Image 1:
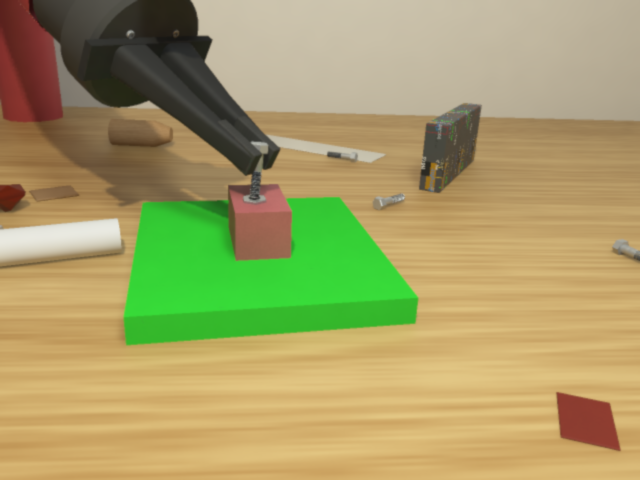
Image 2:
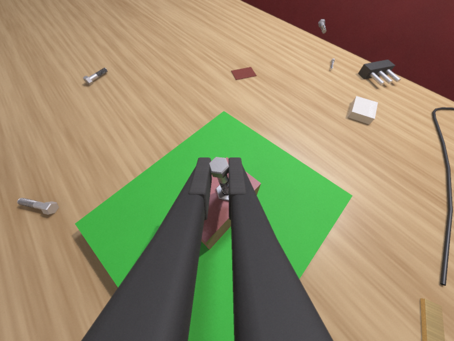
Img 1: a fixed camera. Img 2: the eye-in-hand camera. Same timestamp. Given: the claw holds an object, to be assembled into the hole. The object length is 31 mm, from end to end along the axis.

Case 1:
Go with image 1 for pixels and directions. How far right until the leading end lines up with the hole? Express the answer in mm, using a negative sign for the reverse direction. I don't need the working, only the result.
0.0
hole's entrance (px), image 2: (226, 190)
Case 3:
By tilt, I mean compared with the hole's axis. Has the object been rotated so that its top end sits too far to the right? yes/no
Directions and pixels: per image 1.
yes
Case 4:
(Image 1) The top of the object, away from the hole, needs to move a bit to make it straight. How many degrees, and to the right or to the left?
5° to the left
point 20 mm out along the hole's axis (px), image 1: (254, 163)
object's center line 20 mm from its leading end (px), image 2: (221, 175)
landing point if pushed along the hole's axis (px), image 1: (254, 197)
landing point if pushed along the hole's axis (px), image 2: (226, 190)
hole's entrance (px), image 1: (254, 197)
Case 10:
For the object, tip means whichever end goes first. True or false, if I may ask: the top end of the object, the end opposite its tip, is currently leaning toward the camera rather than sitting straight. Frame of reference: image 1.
False
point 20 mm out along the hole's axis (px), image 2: (226, 175)
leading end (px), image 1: (254, 197)
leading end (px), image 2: (226, 190)
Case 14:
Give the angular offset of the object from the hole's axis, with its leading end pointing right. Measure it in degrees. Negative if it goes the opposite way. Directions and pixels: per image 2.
8
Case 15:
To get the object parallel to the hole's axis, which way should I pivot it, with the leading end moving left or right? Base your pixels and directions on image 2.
left
